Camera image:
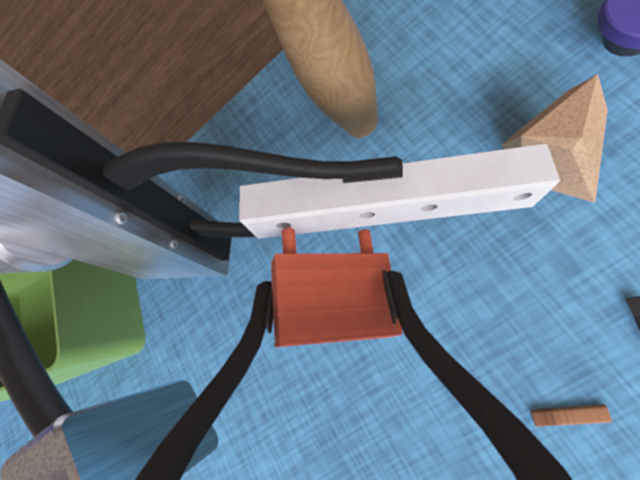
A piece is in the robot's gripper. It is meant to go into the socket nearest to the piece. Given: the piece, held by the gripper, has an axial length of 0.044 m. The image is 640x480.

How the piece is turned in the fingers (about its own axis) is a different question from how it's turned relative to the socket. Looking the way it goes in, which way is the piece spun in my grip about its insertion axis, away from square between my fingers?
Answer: Clockwise

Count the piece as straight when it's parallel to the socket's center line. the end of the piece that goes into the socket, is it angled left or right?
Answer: left

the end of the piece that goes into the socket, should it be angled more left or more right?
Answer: right

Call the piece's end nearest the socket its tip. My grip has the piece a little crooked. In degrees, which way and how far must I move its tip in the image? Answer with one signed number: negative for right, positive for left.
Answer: -2°

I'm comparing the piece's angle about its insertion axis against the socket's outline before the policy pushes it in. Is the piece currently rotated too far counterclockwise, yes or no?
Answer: No.

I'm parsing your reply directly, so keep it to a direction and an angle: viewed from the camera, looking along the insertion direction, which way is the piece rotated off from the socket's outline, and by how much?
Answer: clockwise 25°

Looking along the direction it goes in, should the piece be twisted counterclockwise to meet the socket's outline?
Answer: Yes.

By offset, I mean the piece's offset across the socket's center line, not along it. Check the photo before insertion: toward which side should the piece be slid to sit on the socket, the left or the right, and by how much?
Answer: The left, 1 mm

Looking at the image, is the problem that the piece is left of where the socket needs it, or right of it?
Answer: It's right of it.

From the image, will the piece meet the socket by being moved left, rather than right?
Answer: Yes

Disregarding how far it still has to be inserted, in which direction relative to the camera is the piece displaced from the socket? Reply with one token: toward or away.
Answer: away

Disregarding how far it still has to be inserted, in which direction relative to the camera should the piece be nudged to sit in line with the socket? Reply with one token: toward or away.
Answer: toward
